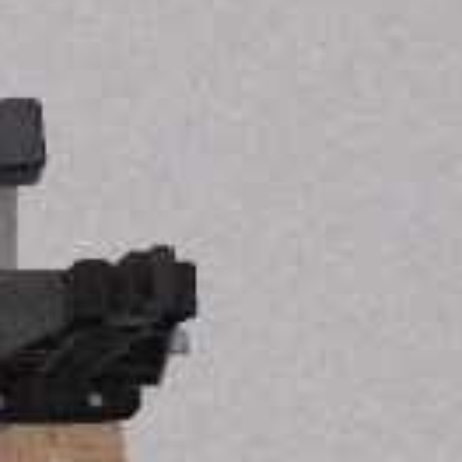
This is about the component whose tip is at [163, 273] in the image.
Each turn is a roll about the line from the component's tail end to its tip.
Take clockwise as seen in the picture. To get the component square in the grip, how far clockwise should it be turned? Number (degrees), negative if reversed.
-4.9

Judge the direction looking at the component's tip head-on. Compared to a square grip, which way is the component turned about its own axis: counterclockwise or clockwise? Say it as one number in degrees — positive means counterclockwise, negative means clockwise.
-4.9

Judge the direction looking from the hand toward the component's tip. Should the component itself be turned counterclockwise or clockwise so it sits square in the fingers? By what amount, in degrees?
clockwise, 4.9°

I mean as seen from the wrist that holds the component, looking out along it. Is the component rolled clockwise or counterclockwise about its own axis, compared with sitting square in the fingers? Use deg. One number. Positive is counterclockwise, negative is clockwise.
4.9
